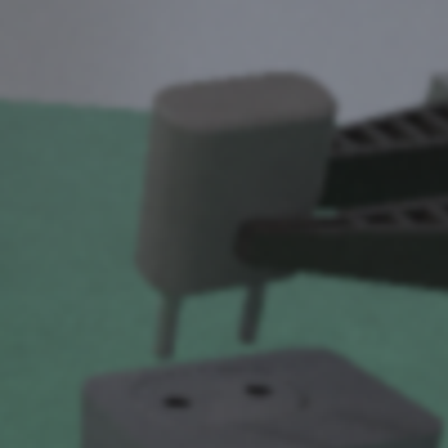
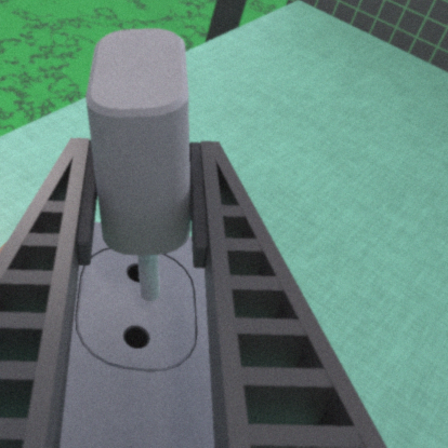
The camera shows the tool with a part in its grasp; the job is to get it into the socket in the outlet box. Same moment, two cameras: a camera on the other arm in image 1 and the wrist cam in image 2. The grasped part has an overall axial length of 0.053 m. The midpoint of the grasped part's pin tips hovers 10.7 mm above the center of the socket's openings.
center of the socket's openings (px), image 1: [218, 396]
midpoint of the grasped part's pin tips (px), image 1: [205, 347]
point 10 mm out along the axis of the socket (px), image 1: [222, 351]
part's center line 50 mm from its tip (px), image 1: [243, 113]
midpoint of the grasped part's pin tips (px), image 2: [150, 264]
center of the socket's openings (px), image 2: [137, 303]
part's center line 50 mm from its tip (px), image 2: [139, 78]
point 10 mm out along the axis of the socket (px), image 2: [145, 276]
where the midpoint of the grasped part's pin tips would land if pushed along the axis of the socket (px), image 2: [142, 292]
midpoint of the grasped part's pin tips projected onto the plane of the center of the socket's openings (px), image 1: [201, 396]

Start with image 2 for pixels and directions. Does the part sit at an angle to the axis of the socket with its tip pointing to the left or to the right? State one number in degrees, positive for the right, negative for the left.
14

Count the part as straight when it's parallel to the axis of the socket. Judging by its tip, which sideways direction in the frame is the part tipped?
Right

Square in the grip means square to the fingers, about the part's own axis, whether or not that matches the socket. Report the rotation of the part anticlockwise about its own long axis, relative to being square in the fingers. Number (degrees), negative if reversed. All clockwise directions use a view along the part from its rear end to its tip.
0

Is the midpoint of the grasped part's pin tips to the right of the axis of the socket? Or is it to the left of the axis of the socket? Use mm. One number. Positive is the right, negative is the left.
1

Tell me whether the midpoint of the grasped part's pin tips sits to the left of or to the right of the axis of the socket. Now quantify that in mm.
right, 1 mm

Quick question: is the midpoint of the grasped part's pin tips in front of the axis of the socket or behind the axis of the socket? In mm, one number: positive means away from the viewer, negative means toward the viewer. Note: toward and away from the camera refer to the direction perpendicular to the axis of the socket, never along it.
4

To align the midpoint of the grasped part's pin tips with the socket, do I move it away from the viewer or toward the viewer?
toward
